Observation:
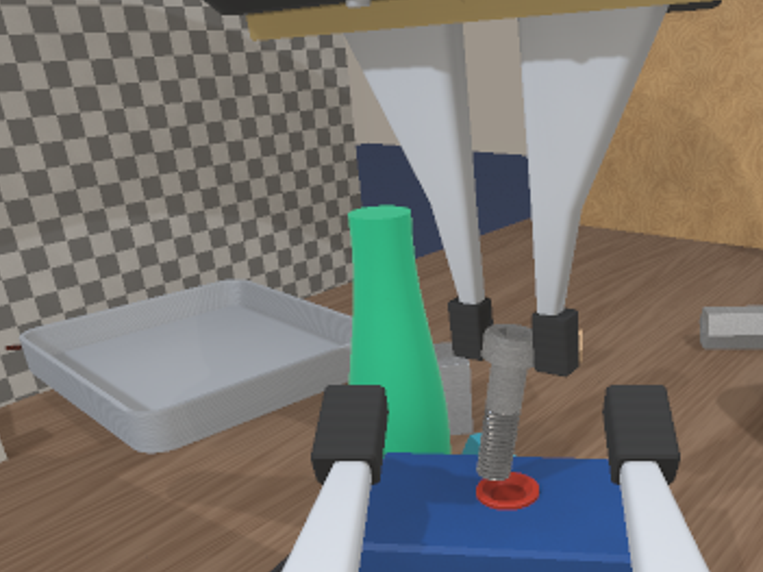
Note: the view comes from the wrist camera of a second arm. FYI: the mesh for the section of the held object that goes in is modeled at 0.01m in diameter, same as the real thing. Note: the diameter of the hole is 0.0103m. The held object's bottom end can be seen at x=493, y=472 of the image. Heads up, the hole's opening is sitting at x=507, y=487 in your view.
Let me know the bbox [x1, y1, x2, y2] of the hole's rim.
[489, 478, 525, 497]
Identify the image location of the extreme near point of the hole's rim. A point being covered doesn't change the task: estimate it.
x=508, y=497
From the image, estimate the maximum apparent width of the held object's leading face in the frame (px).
34 px
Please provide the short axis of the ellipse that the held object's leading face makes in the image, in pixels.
16 px
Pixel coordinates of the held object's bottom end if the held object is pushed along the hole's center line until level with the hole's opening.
x=493, y=483
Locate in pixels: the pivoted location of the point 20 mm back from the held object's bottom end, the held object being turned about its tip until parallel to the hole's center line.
x=491, y=409
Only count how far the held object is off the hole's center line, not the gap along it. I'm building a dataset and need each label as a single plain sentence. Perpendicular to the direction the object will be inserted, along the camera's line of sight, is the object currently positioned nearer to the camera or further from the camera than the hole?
It is positioned further from the camera.
